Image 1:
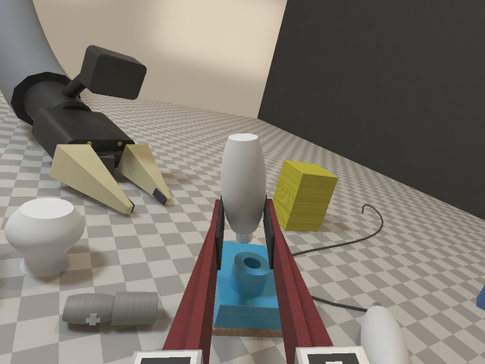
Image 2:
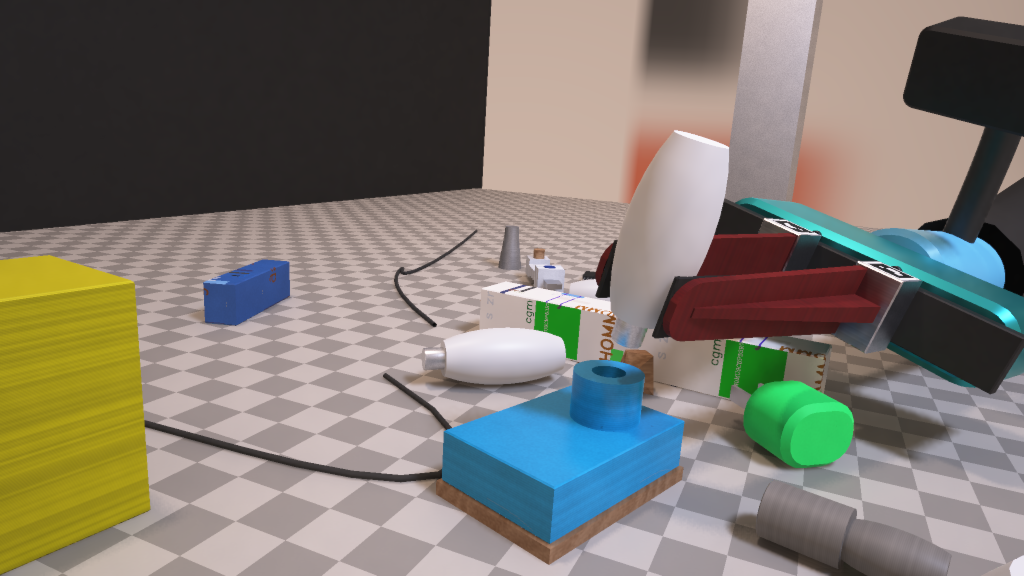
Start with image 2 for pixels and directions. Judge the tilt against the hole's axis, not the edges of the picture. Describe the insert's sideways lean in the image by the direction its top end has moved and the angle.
Right, 13°

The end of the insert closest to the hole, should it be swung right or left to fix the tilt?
It should be swung right.

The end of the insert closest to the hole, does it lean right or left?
It leans left.

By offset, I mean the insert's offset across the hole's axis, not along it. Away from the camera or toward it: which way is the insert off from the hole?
toward

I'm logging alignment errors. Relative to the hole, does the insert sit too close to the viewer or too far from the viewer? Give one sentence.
It sits too close to the viewer.

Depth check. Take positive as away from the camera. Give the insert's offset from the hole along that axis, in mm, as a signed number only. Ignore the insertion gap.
-7.6

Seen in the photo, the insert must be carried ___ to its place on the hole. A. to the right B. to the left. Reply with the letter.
B

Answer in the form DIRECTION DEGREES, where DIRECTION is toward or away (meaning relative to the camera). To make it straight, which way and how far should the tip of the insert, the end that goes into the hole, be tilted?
toward 7

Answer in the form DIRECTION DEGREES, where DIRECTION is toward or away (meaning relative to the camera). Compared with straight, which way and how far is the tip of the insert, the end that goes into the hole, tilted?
away 7
